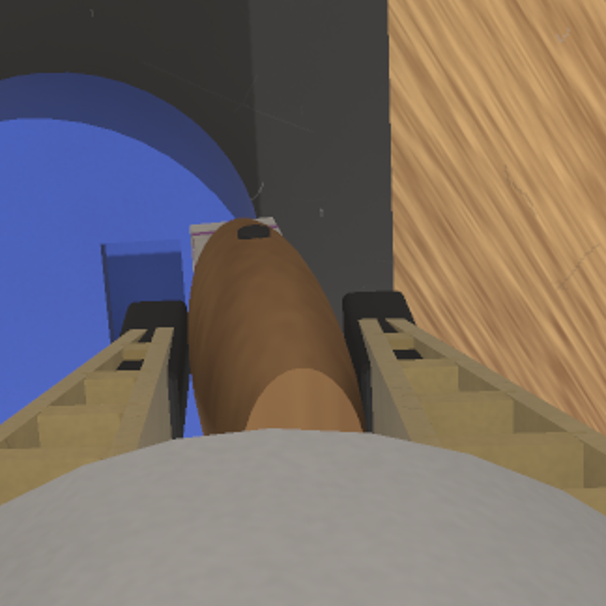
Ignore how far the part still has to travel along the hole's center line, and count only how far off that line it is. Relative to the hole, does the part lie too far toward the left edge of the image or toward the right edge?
It lies too far toward the right edge.
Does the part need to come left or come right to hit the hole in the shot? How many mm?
Left, 13.6 mm
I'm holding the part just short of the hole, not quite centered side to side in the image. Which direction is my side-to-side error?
Rightward.
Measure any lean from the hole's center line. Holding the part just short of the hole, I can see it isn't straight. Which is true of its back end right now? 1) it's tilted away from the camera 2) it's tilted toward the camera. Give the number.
2
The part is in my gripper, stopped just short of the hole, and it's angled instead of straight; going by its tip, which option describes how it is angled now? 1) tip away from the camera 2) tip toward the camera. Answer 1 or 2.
1
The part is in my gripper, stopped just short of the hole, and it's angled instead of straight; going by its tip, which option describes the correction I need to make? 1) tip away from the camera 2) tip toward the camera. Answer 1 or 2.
2
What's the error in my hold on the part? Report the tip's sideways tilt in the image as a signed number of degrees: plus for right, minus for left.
-6°
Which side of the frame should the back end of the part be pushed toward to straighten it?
Left
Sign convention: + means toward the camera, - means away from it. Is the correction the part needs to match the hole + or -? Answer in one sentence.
The correction is -.
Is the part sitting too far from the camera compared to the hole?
No
